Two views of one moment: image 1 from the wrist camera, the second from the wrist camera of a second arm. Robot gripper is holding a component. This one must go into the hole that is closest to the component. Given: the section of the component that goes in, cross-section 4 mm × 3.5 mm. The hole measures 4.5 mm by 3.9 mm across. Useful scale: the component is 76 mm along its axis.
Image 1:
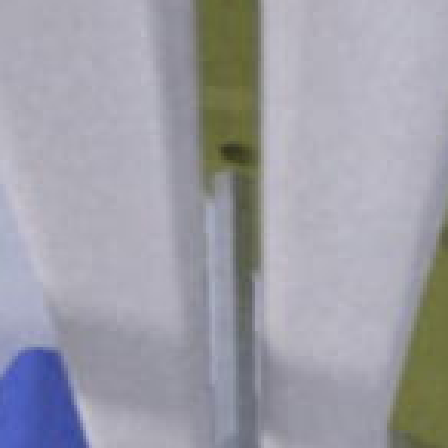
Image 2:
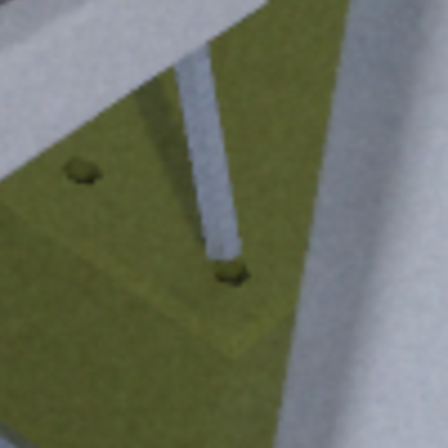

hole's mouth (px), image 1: (239, 155)
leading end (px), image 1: (232, 180)
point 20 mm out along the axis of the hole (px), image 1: (184, 353)
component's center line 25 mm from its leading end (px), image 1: (236, 414)
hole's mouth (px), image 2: (229, 271)
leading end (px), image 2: (223, 251)
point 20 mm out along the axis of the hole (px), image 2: (273, 129)
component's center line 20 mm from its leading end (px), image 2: (197, 96)
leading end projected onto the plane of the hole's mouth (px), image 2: (216, 274)
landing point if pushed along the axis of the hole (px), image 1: (241, 147)
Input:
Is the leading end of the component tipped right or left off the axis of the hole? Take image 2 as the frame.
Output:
right
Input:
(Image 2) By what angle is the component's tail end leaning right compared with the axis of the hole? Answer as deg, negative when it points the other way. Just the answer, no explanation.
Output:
-20
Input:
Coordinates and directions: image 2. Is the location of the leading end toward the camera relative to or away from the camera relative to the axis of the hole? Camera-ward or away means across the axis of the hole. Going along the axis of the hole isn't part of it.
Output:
toward
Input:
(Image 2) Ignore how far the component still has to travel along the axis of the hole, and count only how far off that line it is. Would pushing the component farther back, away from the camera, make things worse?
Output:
No
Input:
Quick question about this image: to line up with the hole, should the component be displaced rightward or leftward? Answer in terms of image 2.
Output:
It should be displaced rightward.
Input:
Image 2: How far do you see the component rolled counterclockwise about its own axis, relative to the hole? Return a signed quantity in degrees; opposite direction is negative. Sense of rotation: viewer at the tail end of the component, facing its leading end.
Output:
-15
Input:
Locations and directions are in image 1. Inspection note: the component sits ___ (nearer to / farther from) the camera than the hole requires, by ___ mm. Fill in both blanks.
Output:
Nearer to, 1.7 mm
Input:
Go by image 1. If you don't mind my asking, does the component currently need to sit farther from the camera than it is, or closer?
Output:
farther
